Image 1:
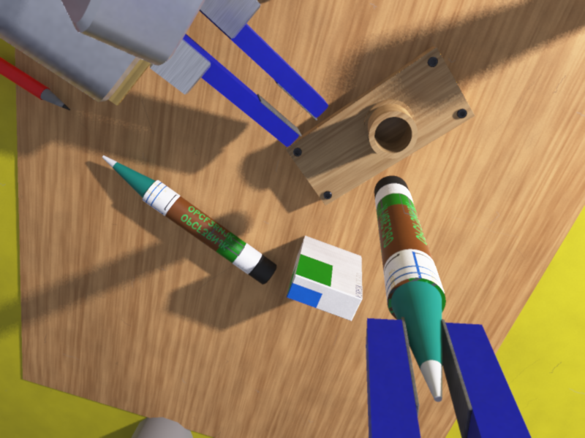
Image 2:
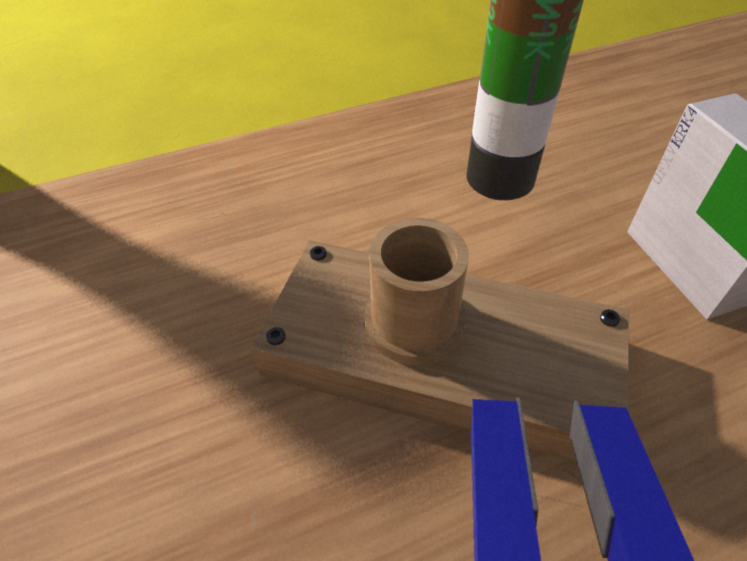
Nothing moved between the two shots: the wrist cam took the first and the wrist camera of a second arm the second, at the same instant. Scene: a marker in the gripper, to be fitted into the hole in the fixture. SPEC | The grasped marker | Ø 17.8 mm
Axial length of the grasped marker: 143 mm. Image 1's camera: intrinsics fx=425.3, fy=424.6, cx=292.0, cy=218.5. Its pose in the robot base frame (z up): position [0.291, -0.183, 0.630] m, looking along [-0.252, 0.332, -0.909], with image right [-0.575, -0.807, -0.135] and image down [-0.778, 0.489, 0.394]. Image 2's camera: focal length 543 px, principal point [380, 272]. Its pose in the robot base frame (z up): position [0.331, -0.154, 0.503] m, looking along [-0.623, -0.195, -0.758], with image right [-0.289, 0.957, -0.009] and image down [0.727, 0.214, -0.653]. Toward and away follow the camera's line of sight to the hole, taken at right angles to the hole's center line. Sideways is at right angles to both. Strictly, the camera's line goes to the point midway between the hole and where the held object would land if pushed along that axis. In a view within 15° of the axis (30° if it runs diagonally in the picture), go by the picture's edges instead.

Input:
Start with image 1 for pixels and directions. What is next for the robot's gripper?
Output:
Shift the marker 8.9 mm to the right and 26.5 mm toward the viewer. Then guide it straight in.
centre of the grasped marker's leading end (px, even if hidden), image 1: [390, 190]
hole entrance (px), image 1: [393, 135]
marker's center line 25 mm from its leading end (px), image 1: [394, 208]
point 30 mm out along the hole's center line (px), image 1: [398, 149]
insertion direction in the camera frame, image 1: [0.13, -0.39, 0.91]
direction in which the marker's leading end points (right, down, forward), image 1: [0.13, -0.39, 0.91]
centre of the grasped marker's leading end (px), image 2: [499, 180]
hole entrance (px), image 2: [418, 252]
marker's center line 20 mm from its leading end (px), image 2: [513, 113]
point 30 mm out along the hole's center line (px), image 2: [425, 155]
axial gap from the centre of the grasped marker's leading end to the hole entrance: 8.4 mm
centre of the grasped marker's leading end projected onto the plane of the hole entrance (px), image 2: [495, 204]
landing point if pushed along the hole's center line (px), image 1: [389, 185]
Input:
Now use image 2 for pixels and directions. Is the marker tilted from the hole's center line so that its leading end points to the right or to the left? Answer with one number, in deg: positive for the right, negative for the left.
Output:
0
